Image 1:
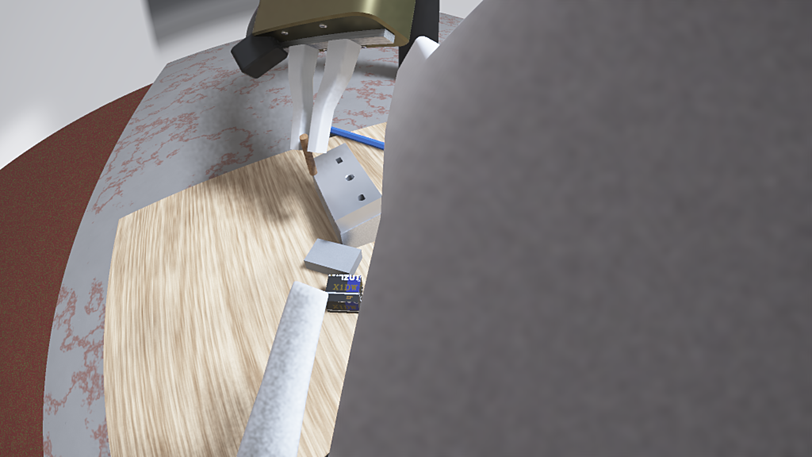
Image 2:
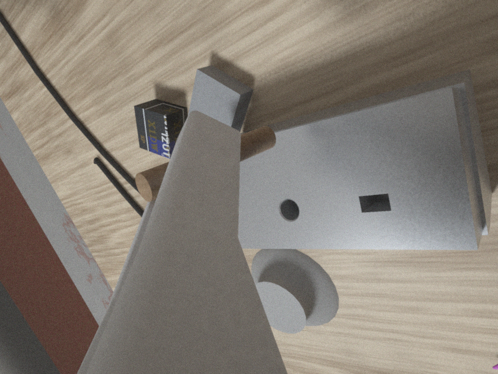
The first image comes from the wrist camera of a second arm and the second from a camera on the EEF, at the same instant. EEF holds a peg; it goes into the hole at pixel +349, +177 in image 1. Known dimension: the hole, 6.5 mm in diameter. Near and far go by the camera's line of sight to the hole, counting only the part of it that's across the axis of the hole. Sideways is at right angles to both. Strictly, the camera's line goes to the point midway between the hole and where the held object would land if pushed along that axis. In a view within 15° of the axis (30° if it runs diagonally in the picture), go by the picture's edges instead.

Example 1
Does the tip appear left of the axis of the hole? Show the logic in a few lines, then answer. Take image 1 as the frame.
Tip at [313, 172], hole at [349, 177]
Gap along the axis ≈ 13.3 mm
Pushed straight in, it lands at [320, 185]
Its miss has a component of 30.2 px left
Scale that way ≈ 1.35 px/mm
Offset = 30.2 / 1.35 = 22.4 mm
=> Yes

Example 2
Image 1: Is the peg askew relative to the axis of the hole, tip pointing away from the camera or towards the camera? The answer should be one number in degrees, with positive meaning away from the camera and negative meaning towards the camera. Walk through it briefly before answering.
Tip at [313, 172]
30 mm back along its center line: [304, 142]
If it were straight, that would be at [297, 140]
The difference has a component of 4.0 px towards the camera
At about 0.71 px/mm, that's 4.0 / 0.71 = 5.6 mm
Its rear end leans asin(5.6 / 30) = 11° that way, so its tip points away from the camera
=> 11

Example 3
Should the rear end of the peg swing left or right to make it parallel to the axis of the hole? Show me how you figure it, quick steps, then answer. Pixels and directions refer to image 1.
Tip at [313, 172]
30 mm back along its center line: [304, 142]
If it were straight, that would be at [297, 140]
The difference has a component of 6.3 px right
At about 1.51 px/mm, that's 6.3 / 1.51 = 4.2 mm
Its rear end leans asin(4.2 / 30) = 8° that way, so its tip points left
=> Left
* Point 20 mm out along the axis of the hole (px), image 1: [340, 156]
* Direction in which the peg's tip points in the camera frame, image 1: [-0.02, 0.54, 0.84]
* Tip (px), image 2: [267, 137]
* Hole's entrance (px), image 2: [288, 210]
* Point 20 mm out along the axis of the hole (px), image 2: [248, 231]
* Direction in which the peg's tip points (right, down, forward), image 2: [0.70, -0.36, 0.61]
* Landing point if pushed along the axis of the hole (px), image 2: [294, 132]
